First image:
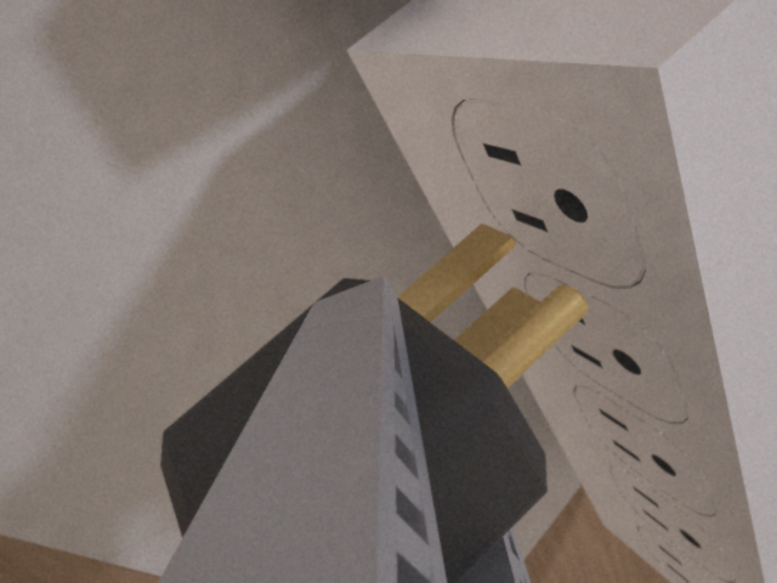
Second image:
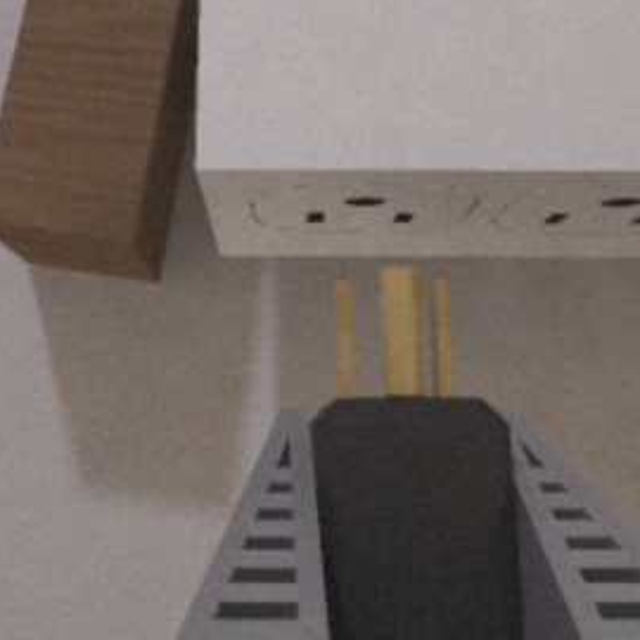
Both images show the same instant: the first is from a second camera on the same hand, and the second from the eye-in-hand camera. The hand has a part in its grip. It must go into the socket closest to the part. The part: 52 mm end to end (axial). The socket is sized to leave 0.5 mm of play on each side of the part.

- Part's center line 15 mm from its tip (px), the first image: [458, 356]
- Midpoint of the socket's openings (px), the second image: [362, 210]
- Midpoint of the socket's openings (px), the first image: [539, 196]
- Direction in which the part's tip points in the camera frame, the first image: [0.74, -0.65, 0.16]
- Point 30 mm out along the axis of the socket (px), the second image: [366, 435]
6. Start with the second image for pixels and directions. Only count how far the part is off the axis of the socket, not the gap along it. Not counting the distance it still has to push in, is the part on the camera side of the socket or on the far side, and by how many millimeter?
On the camera side, 8.8 mm.
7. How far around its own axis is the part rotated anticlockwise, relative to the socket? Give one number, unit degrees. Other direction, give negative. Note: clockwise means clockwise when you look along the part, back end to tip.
-1
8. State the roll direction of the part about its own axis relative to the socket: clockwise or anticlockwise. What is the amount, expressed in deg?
1 deg clockwise
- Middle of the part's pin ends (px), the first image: [542, 279]
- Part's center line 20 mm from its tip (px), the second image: [399, 435]
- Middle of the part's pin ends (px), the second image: [393, 273]
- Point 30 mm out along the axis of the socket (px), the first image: [383, 335]
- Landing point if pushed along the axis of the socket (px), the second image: [391, 196]
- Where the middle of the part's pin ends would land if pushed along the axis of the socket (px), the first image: [595, 230]
